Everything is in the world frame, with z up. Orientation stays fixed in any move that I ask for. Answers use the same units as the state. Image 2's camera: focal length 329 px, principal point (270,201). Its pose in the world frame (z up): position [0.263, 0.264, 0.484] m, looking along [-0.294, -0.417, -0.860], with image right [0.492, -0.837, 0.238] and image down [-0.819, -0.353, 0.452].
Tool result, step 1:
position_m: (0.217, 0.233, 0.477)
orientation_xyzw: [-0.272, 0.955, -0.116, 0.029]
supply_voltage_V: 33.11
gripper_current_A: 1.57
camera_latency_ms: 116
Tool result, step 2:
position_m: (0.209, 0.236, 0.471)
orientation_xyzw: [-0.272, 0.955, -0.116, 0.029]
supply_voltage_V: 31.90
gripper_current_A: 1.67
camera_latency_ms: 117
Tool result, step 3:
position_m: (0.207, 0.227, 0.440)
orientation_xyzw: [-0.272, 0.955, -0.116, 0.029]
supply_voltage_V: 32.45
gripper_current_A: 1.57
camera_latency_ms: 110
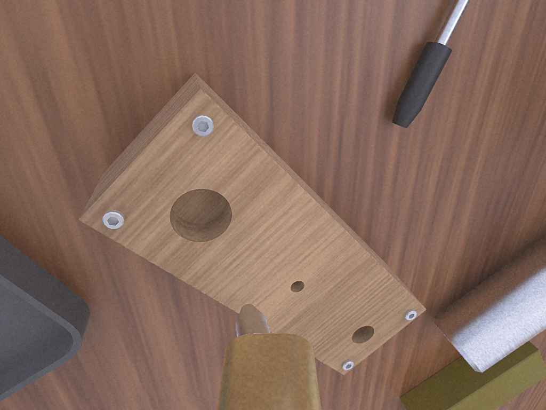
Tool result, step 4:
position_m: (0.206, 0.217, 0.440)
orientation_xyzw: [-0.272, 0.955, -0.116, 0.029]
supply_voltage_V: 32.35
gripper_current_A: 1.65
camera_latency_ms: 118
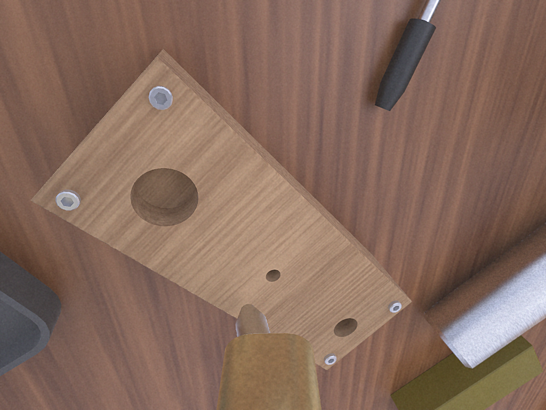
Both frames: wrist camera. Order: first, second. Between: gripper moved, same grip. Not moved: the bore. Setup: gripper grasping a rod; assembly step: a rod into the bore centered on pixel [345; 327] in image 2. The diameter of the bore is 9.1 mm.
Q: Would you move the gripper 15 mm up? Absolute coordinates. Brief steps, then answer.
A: Now at (0.206, 0.217, 0.440)
Move by (0.000, 0.000, 0.015)
x: 0.206 + 0.000 = 0.206
y: 0.217 + 0.000 = 0.217
z: 0.440 + 0.015 = 0.455
Answer: (0.206, 0.217, 0.455)
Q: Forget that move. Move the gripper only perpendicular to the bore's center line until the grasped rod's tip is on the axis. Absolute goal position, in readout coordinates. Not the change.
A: (0.205, 0.175, 0.440)
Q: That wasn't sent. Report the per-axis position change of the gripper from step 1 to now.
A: (-0.011, -0.016, -0.037)
